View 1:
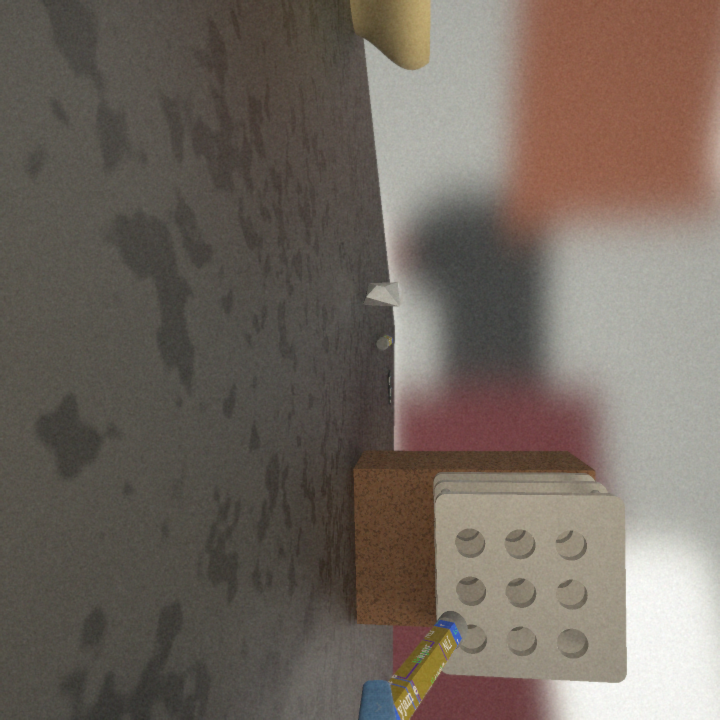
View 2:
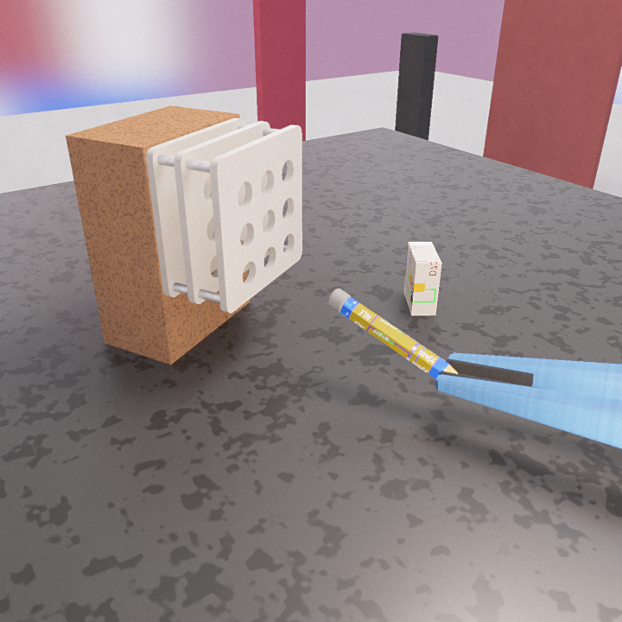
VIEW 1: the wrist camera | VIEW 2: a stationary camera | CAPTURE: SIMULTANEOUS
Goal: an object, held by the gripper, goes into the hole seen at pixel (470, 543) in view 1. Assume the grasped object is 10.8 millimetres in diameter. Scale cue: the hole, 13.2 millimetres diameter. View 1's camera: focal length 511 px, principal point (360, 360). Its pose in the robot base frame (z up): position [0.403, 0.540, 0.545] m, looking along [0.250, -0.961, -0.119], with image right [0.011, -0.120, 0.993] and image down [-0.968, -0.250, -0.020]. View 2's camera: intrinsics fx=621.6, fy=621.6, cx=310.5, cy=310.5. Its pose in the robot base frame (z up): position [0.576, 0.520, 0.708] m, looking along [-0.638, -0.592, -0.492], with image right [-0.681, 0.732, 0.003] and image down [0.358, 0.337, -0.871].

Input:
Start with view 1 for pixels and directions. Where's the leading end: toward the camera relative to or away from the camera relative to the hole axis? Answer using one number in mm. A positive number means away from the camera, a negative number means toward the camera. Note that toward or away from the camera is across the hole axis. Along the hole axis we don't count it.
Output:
13
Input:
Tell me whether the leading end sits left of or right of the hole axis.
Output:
left
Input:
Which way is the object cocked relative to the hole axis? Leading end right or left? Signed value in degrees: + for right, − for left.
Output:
18
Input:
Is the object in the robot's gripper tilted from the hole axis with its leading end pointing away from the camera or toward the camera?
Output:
away
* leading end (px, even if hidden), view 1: (453, 625)
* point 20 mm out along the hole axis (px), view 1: (474, 561)
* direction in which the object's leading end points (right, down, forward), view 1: [0.44, 0.08, 0.89]
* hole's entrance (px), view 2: (249, 273)
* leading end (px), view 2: (332, 295)
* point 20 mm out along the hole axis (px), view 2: (282, 281)
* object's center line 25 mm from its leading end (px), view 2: (371, 322)
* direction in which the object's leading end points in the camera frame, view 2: [-0.78, -0.55, 0.30]
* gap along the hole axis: 42 mm
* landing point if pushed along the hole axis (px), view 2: (264, 279)
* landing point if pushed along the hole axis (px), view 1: (447, 575)
